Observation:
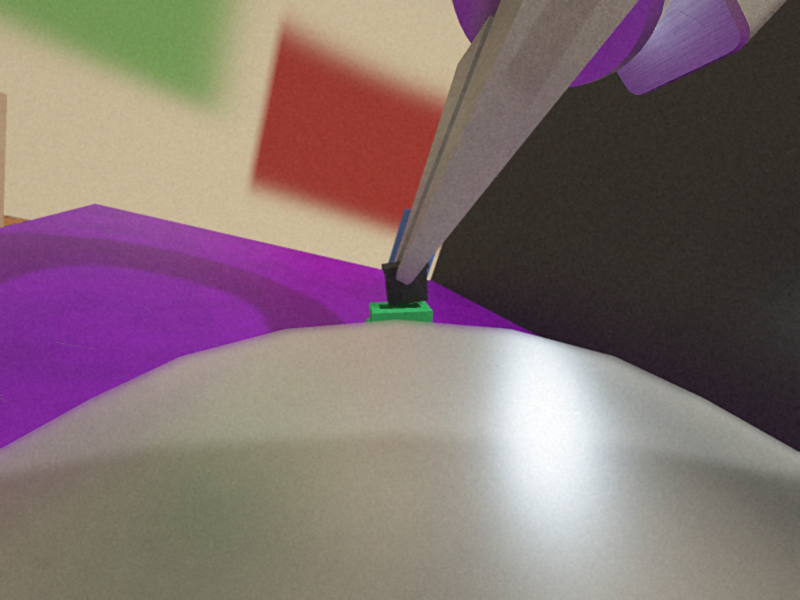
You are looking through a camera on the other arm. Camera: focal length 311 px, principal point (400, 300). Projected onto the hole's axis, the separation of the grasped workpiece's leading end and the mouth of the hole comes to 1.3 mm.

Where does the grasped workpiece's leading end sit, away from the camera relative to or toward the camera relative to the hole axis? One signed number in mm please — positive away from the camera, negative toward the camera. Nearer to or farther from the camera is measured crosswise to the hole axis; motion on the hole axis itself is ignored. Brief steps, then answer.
Leading end at (407, 300), hole at (399, 306)
Gap along the axis ≈ 1.3 mm
Pushed straight in, it lands at (407, 304)
Its miss has a component of 2.1 px away from the camera
Scale that way ≈ 0.75 px/mm
Offset = 2.1 / 0.75 = 2.8 mm
=> 2.8
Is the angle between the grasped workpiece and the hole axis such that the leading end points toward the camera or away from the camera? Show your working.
Leading end at (407, 300)
10 mm back along its center line: (405, 276)
If it were straight, that would be at (407, 275)
The difference has a component of 0.9 px toward the camera
At about 0.53 px/mm, that's 0.9 / 0.53 = 1.7 mm
Its tail end leans asin(1.7 / 10) = 10° that way, so its leading end points away from the camera
=> away
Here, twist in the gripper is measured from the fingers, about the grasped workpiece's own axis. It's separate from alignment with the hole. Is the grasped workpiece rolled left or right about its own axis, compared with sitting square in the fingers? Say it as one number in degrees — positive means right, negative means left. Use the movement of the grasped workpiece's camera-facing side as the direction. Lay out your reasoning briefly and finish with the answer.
Across its leading end, its midline runs from (388, 303) to (425, 297)
Square in the fingers, that would run from (388, 303) to (426, 298)
So it's rolled about 0°
=> 0
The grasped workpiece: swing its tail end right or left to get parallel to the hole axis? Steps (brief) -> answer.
Leading end at (407, 300)
10 mm back along its center line: (405, 276)
If it were straight, that would be at (407, 275)
The difference has a component of 2.0 px left
At about 2.68 px/mm, that's 2.0 / 2.68 = 0.7 mm
Its tail end leans asin(0.7 / 10) = 4° that way, so its leading end points right
=> right
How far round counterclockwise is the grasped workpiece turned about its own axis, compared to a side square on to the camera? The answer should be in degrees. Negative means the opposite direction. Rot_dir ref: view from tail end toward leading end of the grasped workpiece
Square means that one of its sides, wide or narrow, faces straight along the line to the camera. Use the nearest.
11
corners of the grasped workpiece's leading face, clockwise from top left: (386, 300), (424, 295), (427, 300), (389, 306)
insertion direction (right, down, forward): [-0.01, 0.96, 0.27]
